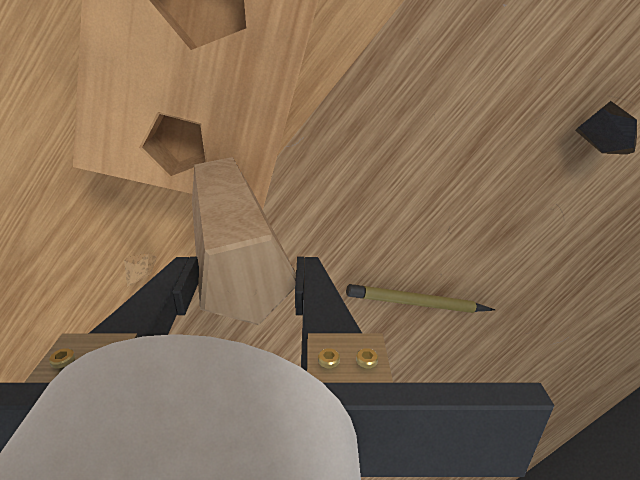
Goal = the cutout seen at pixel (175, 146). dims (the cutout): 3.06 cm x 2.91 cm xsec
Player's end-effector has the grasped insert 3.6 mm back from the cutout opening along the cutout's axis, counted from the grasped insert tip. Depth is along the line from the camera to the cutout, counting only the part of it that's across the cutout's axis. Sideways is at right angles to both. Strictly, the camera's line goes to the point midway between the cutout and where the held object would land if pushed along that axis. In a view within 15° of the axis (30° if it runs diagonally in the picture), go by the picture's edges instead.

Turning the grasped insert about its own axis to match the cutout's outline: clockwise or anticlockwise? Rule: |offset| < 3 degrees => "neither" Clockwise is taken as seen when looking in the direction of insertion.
clockwise

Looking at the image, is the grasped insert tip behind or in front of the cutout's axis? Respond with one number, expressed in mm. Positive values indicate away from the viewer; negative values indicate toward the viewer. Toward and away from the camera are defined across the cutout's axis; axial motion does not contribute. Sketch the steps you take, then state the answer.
Tip at (219, 185), cutout at (175, 146)
Gap along the axis ≈ 3.6 mm
Pushed straight in, it lands at (220, 182)
Its miss has a component of 15.5 px away from the viewer
Scale that way ≈ 1.9 px/mm
Offset = 15.5 / 1.9 = 8.2 mm
=> 8.2

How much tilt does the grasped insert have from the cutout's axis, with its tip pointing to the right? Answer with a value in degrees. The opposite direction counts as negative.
-7

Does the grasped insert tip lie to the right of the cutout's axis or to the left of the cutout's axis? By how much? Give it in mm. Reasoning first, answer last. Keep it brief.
Tip at (219, 185), cutout at (175, 146)
Gap along the axis ≈ 3.6 mm
Pushed straight in, it lands at (220, 182)
Its miss has a component of 55.2 px to the right
Scale that way ≈ 2.1 px/mm
Offset = 55.2 / 2.1 = 26.3 mm
=> 26.3 mm right

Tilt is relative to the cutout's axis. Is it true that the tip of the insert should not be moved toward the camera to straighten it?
No

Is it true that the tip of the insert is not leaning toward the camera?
Yes

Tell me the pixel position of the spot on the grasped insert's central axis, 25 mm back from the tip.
(224, 200)

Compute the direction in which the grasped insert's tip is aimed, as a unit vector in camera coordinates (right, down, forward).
[-0.28, -0.39, 0.88]

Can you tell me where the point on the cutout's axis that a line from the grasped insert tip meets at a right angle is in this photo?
(174, 147)
